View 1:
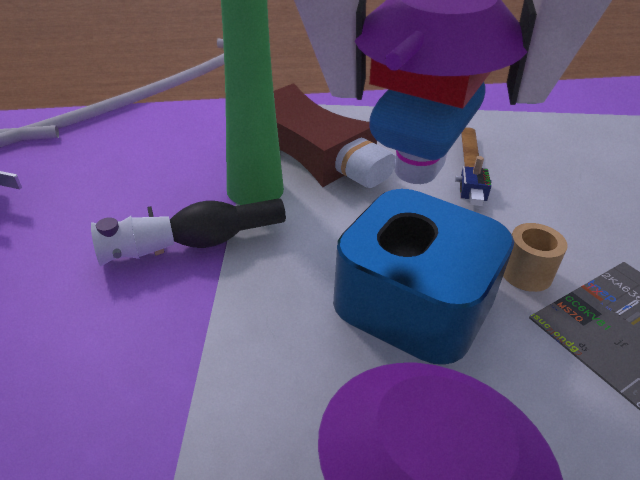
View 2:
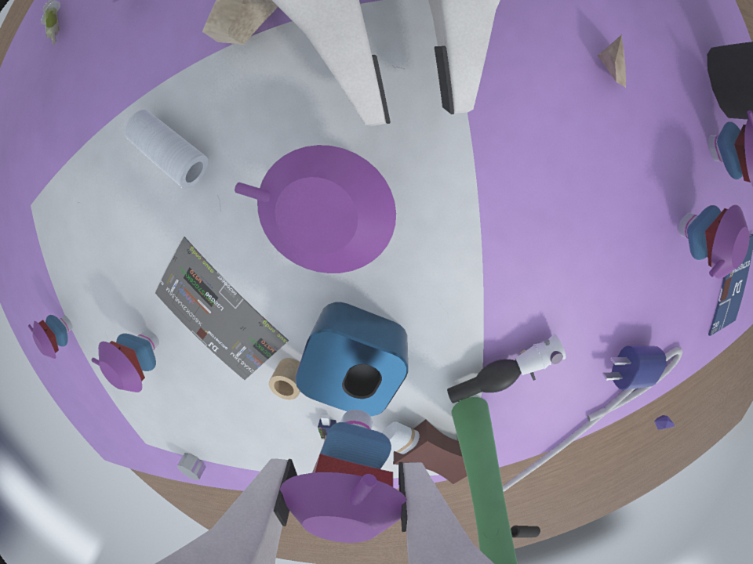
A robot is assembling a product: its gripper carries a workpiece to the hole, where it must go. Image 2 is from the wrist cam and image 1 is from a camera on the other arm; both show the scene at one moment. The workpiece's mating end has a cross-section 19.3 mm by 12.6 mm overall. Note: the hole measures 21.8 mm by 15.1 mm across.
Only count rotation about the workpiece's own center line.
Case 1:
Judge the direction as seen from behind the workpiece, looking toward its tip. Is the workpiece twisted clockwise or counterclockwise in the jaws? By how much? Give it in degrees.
clockwise, 21°
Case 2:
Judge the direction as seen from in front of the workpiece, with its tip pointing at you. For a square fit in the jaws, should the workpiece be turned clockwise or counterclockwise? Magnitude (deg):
clockwise, 21°
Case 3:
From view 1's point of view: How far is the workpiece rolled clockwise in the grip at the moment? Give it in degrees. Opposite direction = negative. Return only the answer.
21
